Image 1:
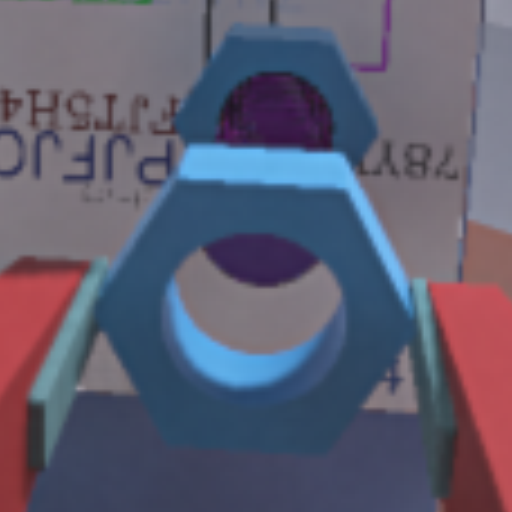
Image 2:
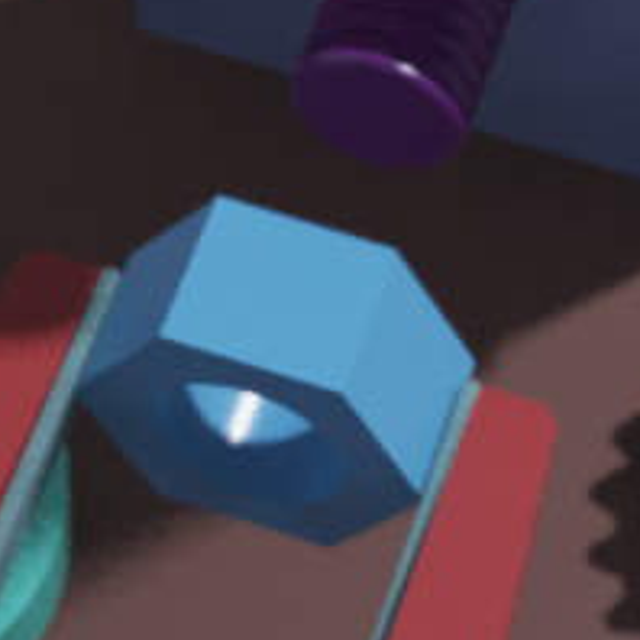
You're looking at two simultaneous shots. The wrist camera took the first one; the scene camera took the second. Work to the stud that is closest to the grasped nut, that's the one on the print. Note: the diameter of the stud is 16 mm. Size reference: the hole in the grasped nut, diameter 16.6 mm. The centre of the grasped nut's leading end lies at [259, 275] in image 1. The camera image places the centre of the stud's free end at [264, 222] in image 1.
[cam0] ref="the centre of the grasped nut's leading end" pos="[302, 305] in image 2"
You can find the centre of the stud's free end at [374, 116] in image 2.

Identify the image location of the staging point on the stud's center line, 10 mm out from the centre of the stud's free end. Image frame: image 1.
[261, 248]
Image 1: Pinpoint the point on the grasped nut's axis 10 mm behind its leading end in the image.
[255, 308]
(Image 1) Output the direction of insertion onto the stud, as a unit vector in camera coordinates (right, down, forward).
[0.09, -0.27, 0.96]
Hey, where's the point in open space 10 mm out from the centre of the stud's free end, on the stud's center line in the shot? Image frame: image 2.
[337, 210]
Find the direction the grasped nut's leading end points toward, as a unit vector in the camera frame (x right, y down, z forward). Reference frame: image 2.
[0.32, -0.74, 0.60]
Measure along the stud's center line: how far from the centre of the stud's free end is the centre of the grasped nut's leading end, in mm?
19.6 mm
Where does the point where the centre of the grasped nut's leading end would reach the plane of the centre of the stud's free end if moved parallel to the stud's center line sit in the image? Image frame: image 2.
[375, 116]
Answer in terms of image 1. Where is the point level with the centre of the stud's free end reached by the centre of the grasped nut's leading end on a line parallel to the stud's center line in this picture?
[265, 222]
